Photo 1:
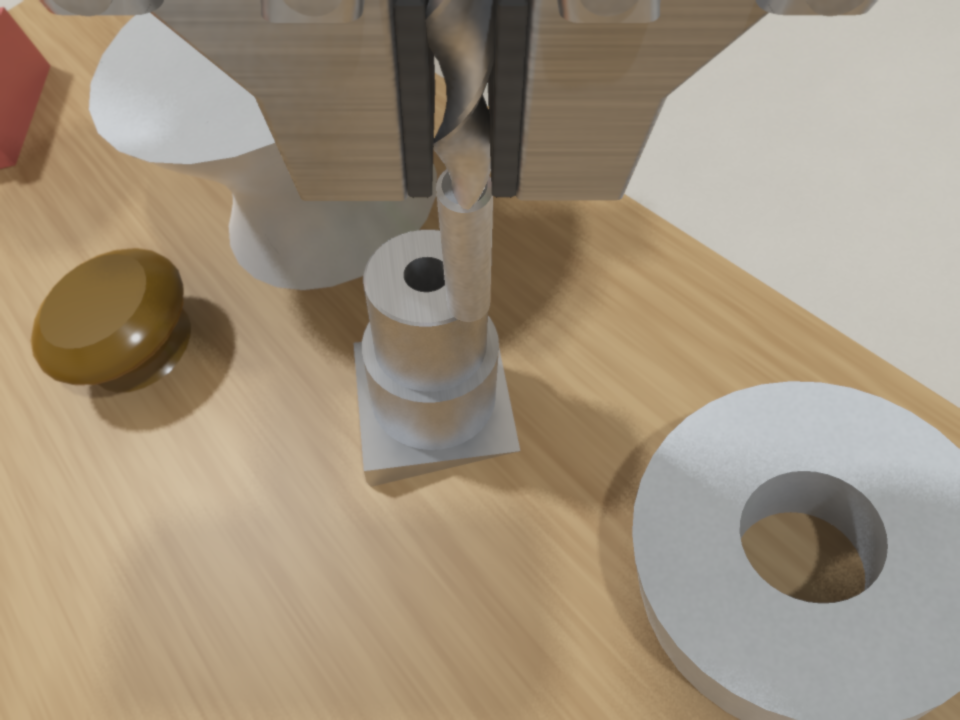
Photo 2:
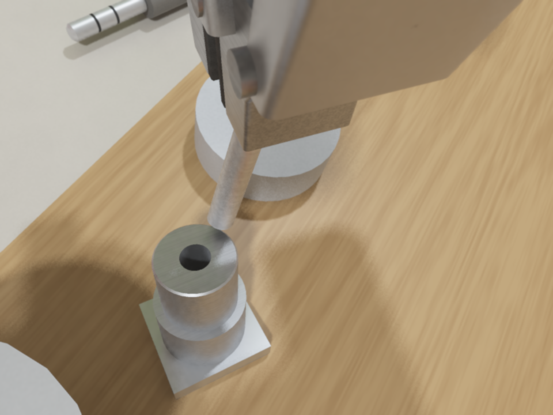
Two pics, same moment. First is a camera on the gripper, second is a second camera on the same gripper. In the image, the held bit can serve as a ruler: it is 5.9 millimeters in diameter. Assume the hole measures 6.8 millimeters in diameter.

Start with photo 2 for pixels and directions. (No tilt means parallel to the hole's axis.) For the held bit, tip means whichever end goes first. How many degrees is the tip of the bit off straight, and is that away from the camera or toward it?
2°, toward the camera
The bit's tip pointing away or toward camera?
toward
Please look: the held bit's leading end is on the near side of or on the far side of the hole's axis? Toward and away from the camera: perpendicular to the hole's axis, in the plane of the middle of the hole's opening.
Far side
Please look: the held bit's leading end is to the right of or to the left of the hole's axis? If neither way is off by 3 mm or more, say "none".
Right
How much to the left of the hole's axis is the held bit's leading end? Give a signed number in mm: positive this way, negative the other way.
-5.9
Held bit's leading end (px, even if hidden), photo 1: (468, 303)
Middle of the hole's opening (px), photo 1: (426, 274)
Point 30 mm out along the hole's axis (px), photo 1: (416, 102)
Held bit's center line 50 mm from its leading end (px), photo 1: (459, 41)
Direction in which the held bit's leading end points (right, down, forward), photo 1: [0.01, 0.35, 0.94]
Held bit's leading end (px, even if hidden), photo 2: (219, 221)
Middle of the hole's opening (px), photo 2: (195, 257)
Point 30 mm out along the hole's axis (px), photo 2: (182, 156)
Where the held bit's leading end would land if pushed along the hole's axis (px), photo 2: (220, 227)
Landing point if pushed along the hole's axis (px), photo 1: (468, 314)
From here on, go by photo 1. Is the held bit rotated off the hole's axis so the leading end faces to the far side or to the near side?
Far side
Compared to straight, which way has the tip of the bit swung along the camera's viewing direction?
Away from the camera
